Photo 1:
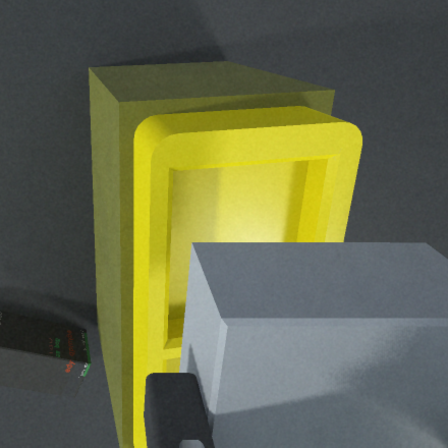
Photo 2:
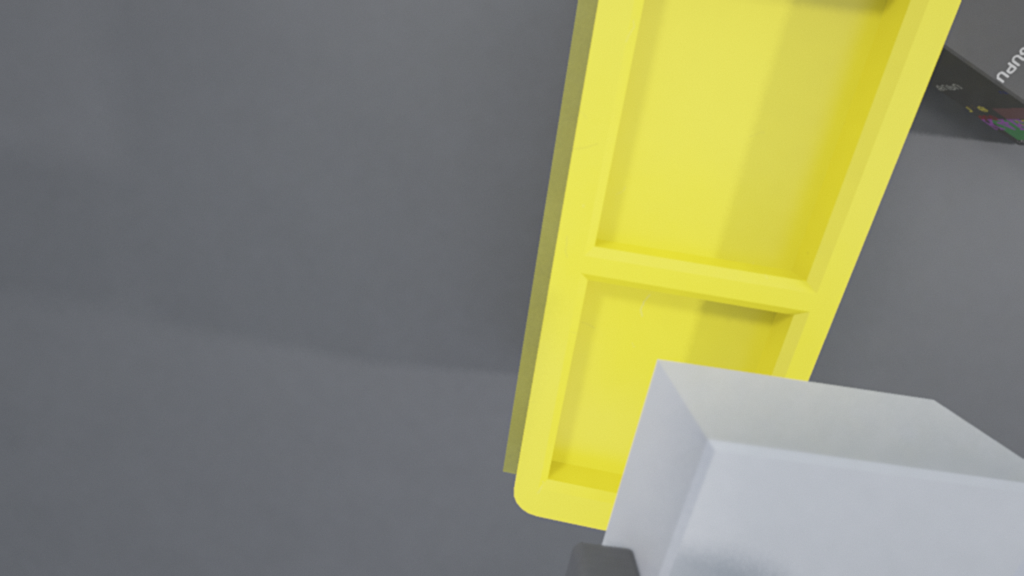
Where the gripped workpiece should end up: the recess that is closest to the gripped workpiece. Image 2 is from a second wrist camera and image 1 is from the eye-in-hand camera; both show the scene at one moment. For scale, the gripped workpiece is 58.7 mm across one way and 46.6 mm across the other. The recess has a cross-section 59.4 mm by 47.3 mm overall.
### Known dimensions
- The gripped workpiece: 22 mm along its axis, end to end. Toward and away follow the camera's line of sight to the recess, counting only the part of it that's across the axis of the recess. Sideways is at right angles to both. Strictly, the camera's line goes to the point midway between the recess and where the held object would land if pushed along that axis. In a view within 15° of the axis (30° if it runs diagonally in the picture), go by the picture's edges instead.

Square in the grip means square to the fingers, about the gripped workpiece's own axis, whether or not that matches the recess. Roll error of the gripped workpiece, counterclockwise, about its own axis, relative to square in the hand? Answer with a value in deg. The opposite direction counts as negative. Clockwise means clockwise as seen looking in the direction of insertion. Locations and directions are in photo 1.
0
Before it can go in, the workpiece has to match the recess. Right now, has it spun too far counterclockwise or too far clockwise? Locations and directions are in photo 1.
clockwise
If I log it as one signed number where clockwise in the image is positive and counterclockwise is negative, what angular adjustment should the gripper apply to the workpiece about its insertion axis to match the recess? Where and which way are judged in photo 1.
-2°
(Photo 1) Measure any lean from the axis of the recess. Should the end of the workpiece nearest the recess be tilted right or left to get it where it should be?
left
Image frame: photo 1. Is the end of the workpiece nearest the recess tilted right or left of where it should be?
right
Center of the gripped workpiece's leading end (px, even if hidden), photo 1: (283, 352)
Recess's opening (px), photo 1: (246, 257)
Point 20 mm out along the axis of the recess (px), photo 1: (284, 302)
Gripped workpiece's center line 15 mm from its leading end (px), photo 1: (318, 418)
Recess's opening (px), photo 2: (659, 409)
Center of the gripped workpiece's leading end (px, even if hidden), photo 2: (737, 517)
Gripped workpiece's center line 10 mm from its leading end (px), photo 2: (765, 565)
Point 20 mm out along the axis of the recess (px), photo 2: (674, 463)
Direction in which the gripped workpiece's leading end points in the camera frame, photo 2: [-0.01, -0.33, 0.94]
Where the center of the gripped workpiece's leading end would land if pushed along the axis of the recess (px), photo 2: (695, 412)
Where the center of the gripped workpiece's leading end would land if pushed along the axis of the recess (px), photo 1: (220, 263)
